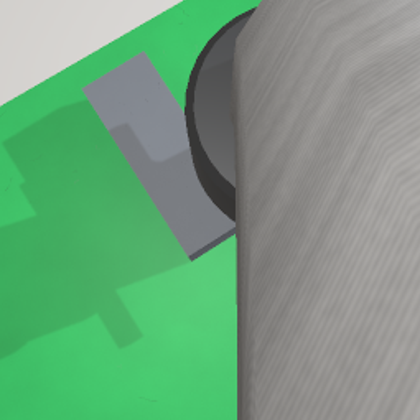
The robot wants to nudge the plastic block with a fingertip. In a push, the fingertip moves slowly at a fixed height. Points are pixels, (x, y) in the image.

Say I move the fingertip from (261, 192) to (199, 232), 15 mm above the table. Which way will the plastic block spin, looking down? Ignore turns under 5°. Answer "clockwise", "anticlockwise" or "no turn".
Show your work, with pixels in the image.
In the image, it goes mostly left.
The center of mass is at (168, 161).
The push's line passes below the center of mass.
Pushing left, below the center of mass, turns it clockwise.
Answer: clockwise
